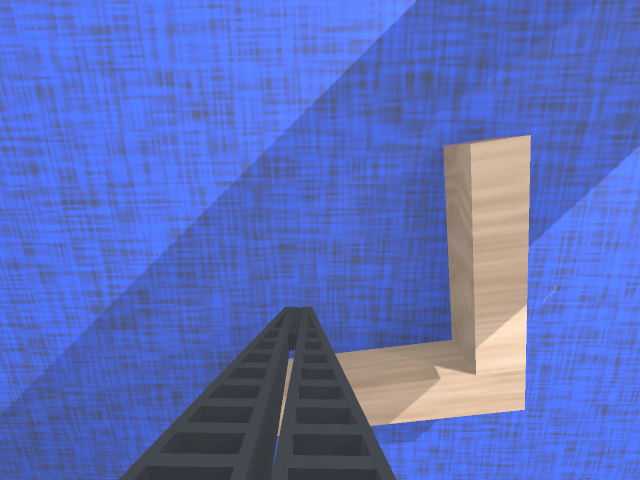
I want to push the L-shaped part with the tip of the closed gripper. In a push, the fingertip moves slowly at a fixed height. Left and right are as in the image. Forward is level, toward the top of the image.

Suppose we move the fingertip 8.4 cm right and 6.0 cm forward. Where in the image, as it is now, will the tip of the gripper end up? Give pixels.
(538, 159)

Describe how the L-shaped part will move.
It slides, and turns clockwise by about 20° (seen from above).

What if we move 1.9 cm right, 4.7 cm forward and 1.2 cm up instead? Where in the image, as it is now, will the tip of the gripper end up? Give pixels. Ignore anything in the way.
(352, 201)

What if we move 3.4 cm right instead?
(384, 315)

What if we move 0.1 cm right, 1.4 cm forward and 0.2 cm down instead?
(300, 279)

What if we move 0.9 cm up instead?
(296, 325)

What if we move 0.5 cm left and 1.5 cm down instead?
(290, 298)

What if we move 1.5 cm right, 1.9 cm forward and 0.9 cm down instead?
(337, 263)

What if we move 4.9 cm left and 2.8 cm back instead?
(182, 374)
